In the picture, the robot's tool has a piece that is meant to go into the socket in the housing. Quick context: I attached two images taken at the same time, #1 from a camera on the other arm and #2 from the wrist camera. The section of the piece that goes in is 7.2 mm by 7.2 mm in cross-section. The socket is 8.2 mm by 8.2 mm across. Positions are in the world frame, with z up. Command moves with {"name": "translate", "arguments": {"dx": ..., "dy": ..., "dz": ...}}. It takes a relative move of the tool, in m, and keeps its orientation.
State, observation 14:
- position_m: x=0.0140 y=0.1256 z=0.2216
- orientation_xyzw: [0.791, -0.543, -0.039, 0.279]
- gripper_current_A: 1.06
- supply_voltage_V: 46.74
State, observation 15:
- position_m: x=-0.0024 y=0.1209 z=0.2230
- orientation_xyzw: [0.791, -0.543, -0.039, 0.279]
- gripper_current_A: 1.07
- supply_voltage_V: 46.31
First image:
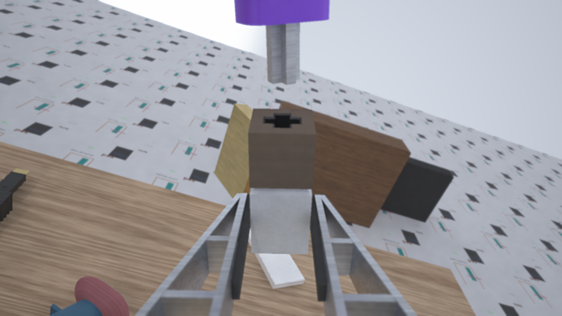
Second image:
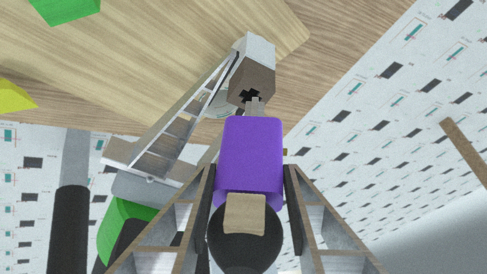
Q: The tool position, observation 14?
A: x=0.0140 y=0.1256 z=0.2216
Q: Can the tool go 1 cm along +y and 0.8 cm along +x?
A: {"name": "translate", "arguments": {"dx": 0.0080, "dy": 0.0100, "dz": 0.0000}}
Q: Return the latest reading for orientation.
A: [0.791, -0.543, -0.039, 0.279]
